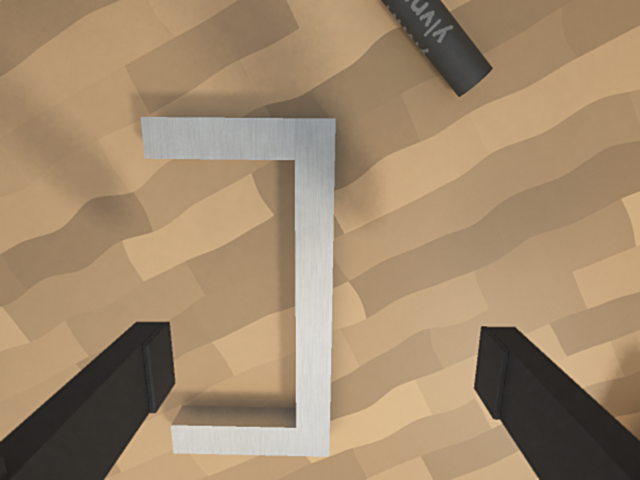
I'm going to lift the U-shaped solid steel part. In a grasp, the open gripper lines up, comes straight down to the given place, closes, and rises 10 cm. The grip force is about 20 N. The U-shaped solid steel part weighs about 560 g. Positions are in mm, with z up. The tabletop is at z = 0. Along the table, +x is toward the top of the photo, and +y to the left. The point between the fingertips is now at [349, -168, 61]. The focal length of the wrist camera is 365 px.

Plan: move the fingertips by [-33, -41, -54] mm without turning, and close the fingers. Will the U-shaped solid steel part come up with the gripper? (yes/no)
no

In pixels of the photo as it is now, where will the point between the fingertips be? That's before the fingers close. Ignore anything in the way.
[408, 356]

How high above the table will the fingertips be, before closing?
7 mm

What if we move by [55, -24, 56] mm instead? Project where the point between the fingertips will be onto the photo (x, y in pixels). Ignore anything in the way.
[481, 226]

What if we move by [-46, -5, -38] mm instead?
[334, 400]

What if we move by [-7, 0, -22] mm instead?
[324, 341]

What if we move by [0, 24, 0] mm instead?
[250, 354]
